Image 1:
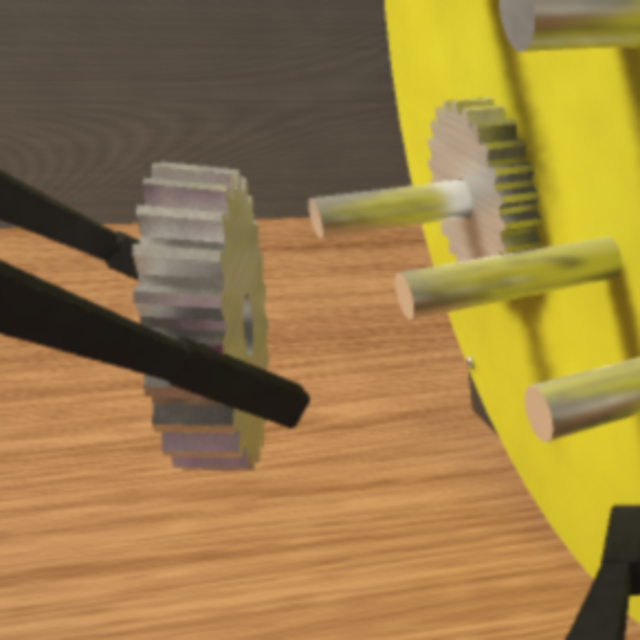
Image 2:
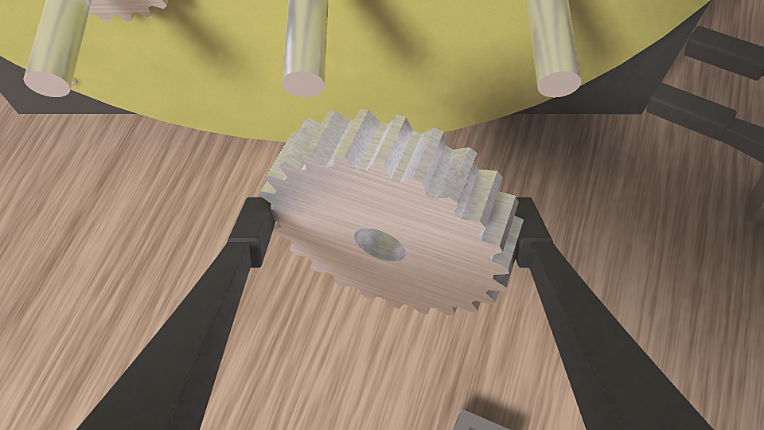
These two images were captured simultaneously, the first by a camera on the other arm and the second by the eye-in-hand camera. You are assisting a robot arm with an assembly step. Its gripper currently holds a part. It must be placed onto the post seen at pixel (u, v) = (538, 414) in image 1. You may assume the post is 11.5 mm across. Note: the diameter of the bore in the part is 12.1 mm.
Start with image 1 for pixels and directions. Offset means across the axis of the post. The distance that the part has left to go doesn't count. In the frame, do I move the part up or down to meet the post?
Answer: down
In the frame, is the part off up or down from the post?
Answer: up
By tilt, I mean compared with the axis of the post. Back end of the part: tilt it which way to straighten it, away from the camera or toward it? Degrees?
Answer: Toward the camera, 16°
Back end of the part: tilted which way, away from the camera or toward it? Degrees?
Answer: Away from the camera, 16°
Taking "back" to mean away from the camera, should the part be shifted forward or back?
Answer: forward
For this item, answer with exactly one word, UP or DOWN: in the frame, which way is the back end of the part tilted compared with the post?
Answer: UP
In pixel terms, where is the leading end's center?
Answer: (248, 325)
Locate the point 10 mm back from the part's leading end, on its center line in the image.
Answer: (191, 322)
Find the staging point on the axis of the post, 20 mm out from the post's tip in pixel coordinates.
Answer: (442, 441)
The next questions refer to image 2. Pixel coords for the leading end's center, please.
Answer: (399, 200)
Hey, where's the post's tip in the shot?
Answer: (559, 84)
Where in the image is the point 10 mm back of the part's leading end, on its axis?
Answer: (384, 235)
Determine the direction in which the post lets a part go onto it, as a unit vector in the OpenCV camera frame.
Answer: [0.00, -0.90, 0.44]
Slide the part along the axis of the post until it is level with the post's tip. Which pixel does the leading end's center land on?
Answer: (397, 59)
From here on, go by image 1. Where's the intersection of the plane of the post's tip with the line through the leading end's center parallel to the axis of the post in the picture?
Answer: (441, 289)
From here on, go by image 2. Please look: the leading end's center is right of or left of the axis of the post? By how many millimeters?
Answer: left, 41.2 mm
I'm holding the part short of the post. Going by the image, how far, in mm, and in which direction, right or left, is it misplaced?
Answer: 41.2 mm, left
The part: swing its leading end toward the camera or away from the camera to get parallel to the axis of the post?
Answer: toward
